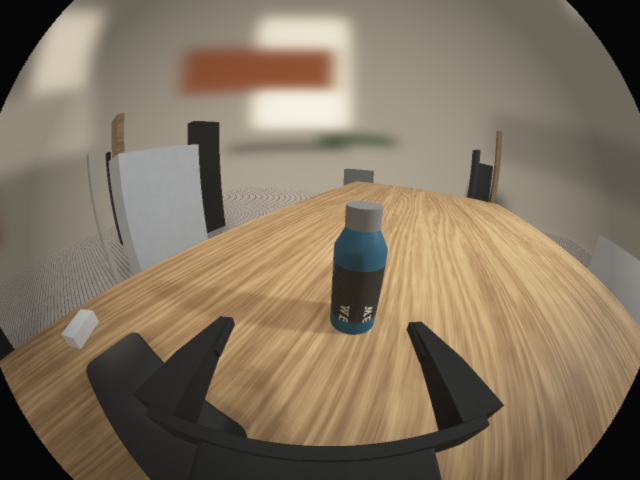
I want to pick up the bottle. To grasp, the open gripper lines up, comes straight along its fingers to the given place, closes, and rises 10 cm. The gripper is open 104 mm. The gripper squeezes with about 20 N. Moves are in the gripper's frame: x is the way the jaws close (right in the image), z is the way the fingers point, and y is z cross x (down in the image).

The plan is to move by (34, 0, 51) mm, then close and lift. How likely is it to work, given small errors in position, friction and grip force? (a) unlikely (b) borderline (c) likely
a
